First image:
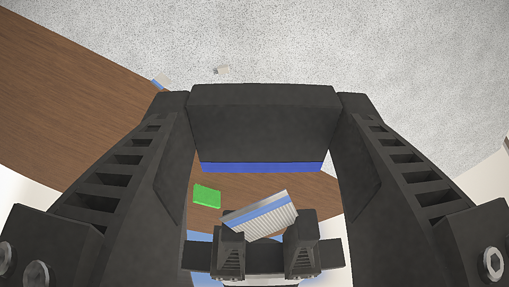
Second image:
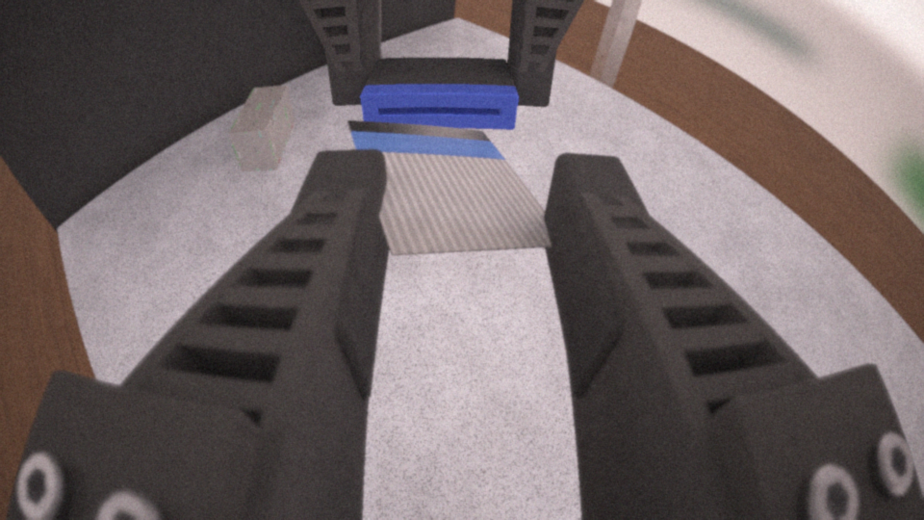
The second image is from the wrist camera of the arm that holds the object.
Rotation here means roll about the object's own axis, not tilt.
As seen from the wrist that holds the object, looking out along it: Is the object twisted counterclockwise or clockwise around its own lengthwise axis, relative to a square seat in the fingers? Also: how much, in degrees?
Clockwise, 17°
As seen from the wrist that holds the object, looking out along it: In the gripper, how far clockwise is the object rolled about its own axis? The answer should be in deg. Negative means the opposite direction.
17
